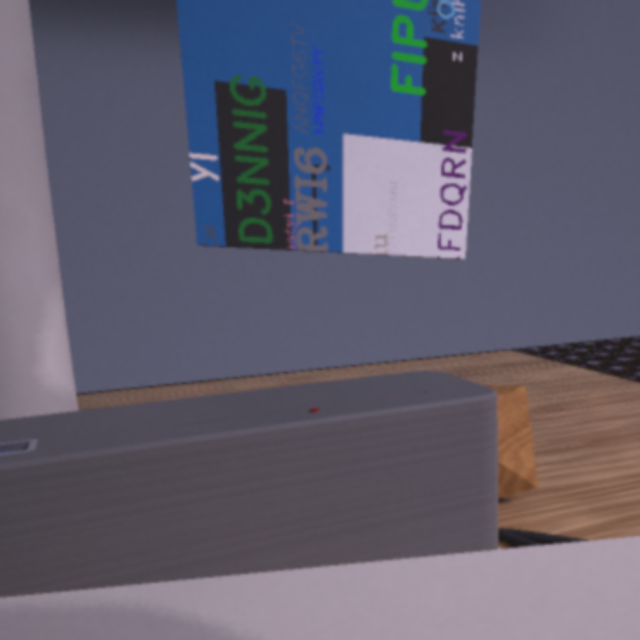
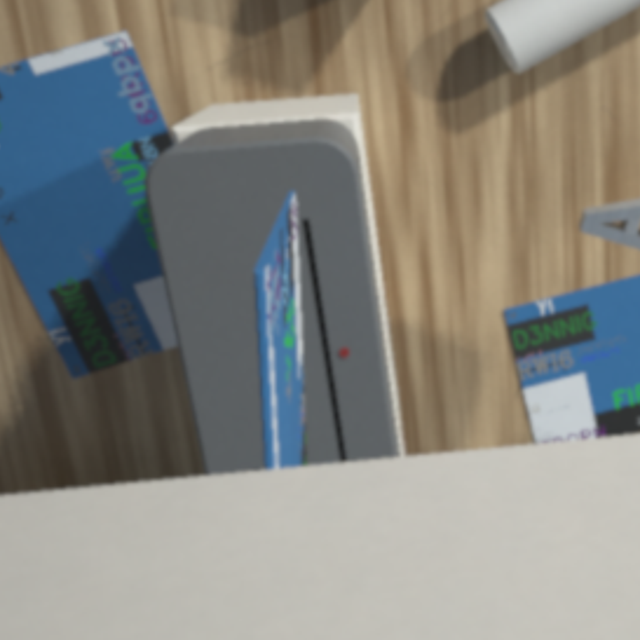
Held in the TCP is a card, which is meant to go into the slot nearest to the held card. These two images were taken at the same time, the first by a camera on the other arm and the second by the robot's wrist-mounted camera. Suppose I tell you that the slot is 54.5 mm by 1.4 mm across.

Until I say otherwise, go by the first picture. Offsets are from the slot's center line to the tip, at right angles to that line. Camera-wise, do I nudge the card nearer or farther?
nearer
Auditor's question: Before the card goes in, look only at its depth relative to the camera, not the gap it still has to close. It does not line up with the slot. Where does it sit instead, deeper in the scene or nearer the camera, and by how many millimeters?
Deeper in the scene, 4.8 mm
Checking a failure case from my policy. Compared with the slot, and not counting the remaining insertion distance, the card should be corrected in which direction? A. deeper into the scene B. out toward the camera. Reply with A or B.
B
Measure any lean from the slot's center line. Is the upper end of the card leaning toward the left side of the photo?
No
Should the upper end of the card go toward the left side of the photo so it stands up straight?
Yes
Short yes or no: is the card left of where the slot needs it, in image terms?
No
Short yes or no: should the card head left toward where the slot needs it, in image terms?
Yes
